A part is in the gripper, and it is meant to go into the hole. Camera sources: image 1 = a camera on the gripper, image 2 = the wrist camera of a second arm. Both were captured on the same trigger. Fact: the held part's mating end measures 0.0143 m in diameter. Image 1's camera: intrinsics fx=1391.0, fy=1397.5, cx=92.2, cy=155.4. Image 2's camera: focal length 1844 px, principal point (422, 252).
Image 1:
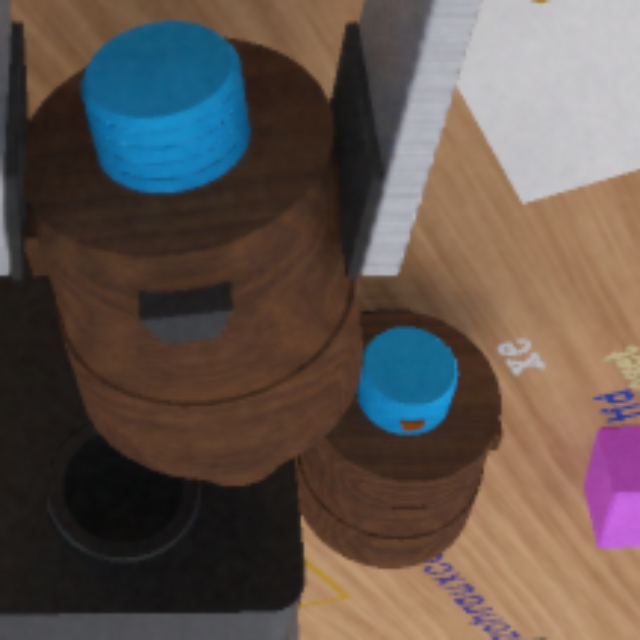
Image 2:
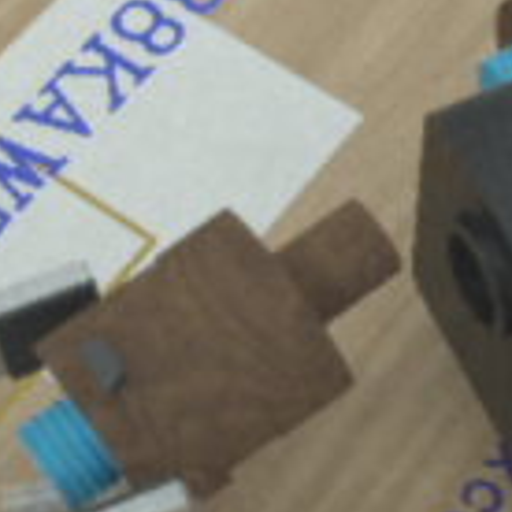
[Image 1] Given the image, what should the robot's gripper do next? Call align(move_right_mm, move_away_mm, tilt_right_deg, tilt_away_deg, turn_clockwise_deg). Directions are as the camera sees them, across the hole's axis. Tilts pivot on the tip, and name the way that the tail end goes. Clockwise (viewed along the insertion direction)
align(-14.7, -3.2, 11, -8, 0)
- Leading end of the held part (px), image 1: (236, 441)
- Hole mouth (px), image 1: (123, 484)
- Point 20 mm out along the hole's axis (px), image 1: (122, 415)
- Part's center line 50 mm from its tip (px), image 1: (178, 167)
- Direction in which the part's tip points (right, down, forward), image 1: [0.19, 0.72, 0.66]
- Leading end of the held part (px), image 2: (378, 233)
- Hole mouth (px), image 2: (470, 281)
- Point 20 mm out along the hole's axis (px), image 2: (356, 329)
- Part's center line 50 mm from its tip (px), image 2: (119, 418)
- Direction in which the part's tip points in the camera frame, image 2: [0.80, -0.57, 0.18]
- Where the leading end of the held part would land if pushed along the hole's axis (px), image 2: (427, 212)
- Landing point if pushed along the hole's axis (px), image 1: (232, 471)
